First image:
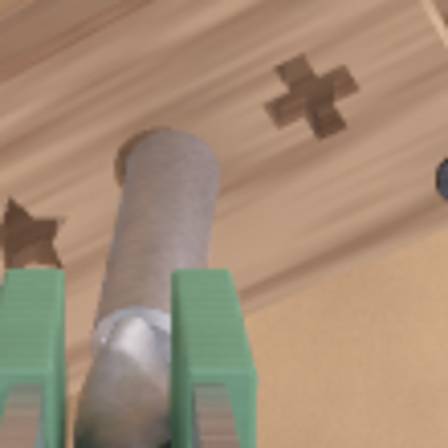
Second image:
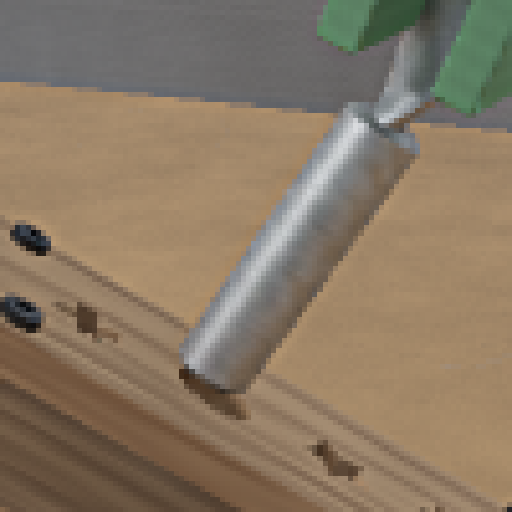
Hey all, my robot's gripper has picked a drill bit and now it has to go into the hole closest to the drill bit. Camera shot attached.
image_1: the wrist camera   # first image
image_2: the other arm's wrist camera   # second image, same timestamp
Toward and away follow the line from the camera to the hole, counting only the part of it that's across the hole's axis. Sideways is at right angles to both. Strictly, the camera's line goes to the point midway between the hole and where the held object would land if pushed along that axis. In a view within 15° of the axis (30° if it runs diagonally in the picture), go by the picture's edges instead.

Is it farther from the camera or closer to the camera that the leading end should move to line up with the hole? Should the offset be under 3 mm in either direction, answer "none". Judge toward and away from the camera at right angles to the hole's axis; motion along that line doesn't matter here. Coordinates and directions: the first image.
none

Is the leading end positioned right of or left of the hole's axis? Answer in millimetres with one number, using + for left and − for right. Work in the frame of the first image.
-1.2

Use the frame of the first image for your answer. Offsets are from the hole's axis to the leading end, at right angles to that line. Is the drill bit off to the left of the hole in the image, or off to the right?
It's off to the right.
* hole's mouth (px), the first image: (162, 171)
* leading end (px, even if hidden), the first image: (174, 166)
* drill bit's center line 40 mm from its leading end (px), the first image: (137, 380)
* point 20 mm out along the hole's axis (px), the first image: (144, 268)
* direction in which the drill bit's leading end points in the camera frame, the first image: [0.11, -0.60, 0.79]
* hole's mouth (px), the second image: (214, 393)
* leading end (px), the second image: (208, 375)
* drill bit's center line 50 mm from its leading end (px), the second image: (465, 11)
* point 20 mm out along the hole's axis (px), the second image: (308, 262)
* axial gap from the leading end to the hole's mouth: 1.9 mm
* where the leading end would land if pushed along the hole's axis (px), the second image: (200, 387)
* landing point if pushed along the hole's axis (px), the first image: (175, 157)
